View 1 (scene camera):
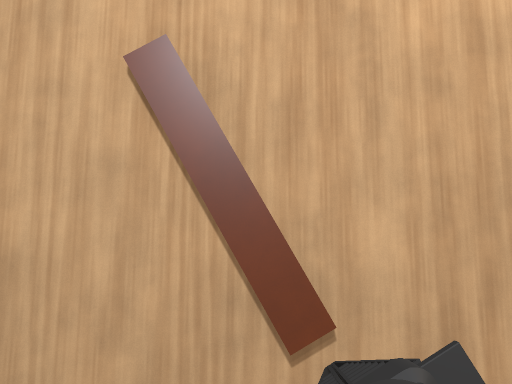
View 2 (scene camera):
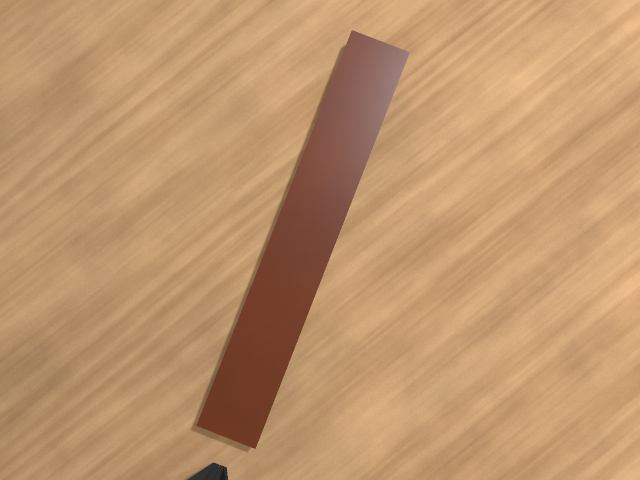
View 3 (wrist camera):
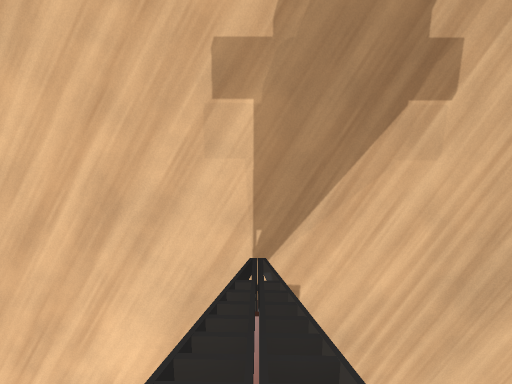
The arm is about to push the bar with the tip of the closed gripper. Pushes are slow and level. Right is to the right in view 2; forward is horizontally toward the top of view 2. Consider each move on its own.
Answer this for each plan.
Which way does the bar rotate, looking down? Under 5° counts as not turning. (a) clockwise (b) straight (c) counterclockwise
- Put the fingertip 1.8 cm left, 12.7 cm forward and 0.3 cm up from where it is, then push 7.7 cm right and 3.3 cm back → c
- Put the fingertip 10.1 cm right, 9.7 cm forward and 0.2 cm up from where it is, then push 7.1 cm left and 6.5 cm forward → b
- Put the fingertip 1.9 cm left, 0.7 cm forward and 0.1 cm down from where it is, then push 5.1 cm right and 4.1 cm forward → c
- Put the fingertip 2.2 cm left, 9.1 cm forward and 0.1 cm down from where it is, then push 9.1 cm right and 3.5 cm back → c
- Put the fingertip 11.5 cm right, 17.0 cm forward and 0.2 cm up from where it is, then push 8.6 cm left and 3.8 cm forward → c
